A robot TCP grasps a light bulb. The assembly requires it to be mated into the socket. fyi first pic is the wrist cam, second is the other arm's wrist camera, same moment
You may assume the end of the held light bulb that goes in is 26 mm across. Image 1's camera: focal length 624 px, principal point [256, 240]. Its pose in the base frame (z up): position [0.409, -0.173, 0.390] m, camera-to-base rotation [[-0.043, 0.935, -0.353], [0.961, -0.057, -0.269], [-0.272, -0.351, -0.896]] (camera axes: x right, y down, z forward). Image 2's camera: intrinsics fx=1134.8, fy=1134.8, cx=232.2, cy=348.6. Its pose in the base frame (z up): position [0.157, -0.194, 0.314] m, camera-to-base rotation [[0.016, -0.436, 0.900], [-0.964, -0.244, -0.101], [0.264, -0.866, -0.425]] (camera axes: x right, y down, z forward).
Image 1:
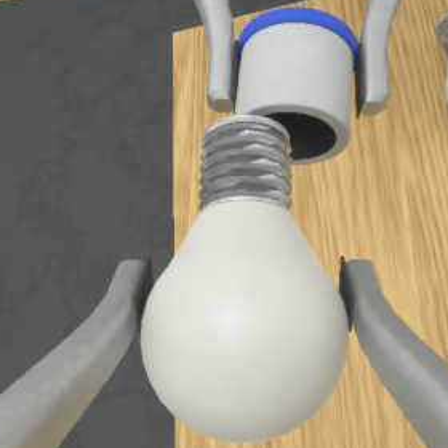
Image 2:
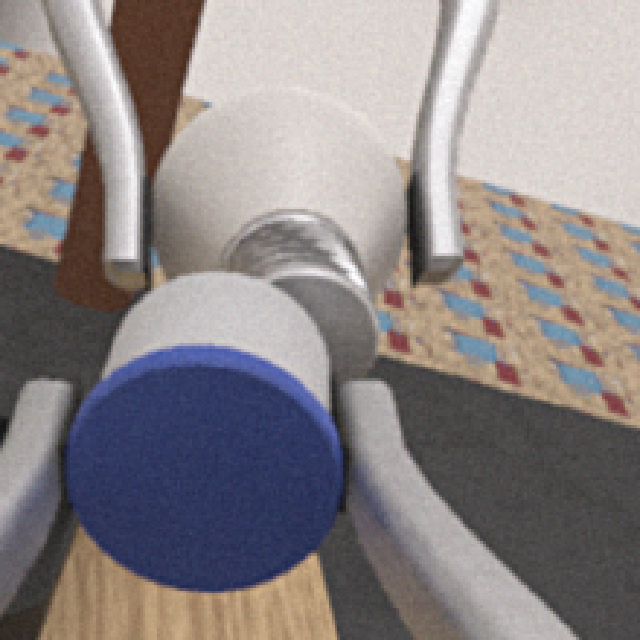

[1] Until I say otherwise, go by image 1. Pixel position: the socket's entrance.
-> [290, 137]
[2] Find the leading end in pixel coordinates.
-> [246, 137]
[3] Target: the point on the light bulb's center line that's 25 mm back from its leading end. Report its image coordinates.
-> [245, 217]
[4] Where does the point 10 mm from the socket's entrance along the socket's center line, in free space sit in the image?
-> [288, 167]
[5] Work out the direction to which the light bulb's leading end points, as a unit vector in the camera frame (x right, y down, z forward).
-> [0.00, -0.93, 0.37]
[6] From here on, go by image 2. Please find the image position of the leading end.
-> [301, 343]
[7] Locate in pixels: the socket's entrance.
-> [219, 371]
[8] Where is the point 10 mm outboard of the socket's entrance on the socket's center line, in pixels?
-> [224, 342]
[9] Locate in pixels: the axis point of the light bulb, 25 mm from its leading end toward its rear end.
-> [289, 280]
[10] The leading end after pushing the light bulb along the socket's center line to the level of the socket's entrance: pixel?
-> [301, 353]
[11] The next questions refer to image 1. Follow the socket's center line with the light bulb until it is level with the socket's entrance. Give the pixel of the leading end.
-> [247, 127]
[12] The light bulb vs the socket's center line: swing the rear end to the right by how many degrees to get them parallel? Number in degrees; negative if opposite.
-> -5.3
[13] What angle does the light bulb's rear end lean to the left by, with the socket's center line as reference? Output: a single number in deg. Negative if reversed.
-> -5.3
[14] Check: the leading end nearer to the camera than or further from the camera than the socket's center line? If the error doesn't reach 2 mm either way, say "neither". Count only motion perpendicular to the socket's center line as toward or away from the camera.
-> Nearer
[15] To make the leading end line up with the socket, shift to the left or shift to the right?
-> Right
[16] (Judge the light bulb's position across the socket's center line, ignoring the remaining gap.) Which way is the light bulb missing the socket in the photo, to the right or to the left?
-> It's missing it to the left.
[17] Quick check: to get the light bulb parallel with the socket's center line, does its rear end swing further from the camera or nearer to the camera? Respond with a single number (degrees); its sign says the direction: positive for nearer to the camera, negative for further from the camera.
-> -0.2
